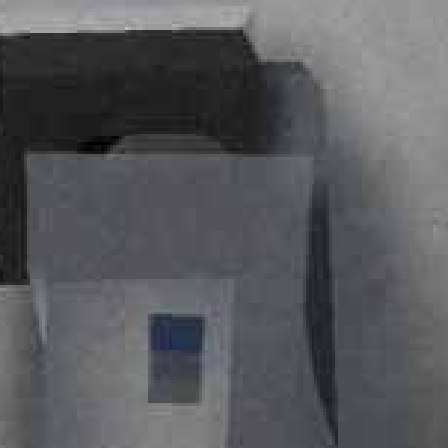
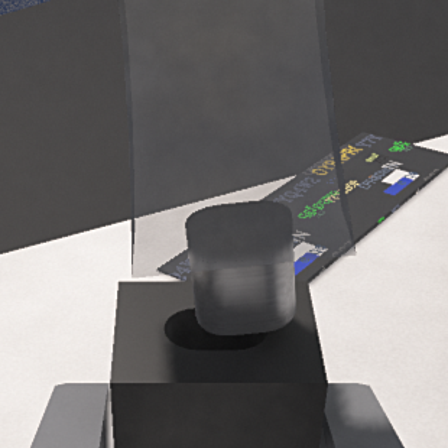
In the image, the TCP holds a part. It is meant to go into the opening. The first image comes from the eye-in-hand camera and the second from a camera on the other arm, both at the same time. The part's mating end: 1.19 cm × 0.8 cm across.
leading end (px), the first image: [166, 173]
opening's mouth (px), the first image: [125, 179]
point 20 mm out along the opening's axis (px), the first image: [152, 278]
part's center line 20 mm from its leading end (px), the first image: [169, 261]
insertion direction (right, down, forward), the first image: [-0.09, -0.54, 0.84]
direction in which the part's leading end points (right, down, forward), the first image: [0.03, -0.50, 0.87]
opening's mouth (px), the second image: [215, 328]
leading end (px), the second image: [246, 315]
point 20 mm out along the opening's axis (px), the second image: [221, 175]
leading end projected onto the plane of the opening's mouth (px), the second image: [245, 323]
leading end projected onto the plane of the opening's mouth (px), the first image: [165, 168]

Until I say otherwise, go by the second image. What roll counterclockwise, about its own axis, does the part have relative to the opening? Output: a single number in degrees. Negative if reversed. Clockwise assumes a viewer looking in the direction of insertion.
0

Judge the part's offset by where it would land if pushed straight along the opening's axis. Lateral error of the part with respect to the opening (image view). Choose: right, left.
Right

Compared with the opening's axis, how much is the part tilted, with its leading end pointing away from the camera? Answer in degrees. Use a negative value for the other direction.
-2

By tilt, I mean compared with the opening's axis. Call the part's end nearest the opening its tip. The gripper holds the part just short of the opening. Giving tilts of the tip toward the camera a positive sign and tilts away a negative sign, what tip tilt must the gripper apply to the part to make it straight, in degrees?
-2°

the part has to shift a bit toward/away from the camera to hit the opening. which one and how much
toward, 1.3 mm

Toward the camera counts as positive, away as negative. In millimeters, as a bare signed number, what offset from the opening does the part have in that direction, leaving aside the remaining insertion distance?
-1.3

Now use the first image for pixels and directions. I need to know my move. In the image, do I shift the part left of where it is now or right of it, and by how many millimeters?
Left of it, 3.8 mm
